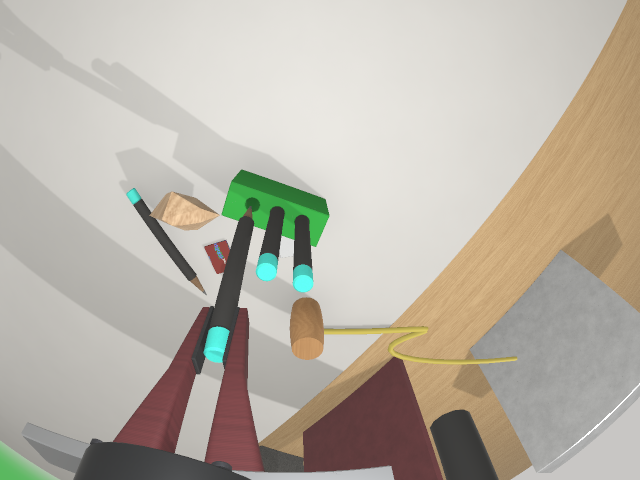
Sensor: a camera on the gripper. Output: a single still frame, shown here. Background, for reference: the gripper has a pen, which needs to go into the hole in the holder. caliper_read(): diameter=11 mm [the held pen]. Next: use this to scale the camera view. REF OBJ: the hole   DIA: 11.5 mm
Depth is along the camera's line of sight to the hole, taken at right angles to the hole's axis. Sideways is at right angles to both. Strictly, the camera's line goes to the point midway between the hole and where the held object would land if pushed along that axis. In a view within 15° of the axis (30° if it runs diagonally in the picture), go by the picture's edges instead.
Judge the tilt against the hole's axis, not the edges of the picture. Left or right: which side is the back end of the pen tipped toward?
Right
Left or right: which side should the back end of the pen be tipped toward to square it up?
Left
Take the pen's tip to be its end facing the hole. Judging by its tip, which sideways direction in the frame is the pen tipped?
Left
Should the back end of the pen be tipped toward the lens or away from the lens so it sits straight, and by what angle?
Toward the lens, 8°
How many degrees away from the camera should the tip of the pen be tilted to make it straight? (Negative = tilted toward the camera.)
8°
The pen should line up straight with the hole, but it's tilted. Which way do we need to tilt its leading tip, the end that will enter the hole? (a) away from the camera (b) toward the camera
a
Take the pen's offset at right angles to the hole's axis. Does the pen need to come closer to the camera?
No.
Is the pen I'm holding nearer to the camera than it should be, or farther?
It's nearer than it should be.
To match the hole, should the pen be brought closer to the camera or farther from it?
Farther
